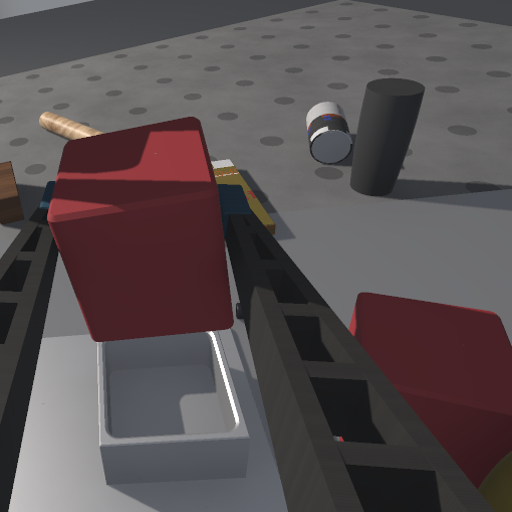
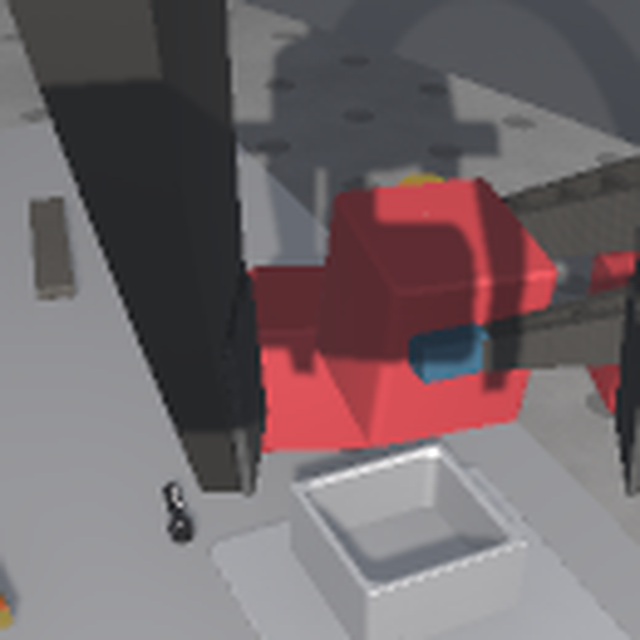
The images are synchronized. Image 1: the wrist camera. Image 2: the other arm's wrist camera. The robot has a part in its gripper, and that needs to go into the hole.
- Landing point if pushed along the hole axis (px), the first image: [162, 375]
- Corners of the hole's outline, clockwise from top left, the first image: [104, 337], [210, 329], [238, 429], [108, 436]

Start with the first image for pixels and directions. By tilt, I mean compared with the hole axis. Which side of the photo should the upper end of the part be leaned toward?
The right.

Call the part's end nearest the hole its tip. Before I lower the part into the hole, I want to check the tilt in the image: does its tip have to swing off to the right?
No

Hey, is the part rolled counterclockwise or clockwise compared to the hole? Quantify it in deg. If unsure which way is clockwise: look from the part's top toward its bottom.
Clockwise, 4.9 degrees
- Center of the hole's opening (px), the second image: [406, 512]
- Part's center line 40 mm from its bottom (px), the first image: [133, 182]
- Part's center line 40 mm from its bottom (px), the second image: [440, 253]
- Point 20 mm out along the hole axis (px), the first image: [162, 340]
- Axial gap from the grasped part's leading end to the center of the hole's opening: 43.9 mm
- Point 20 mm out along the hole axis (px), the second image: [411, 454]
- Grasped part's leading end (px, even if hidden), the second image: [414, 382]
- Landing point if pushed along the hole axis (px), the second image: [404, 514]
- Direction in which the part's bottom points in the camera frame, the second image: [-0.16, 0.69, 0.71]

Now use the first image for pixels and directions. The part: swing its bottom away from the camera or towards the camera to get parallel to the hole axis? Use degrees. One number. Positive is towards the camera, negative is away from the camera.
+2.1

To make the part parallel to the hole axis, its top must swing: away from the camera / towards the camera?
Away
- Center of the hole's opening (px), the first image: [163, 378]
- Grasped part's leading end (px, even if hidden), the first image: [158, 287]
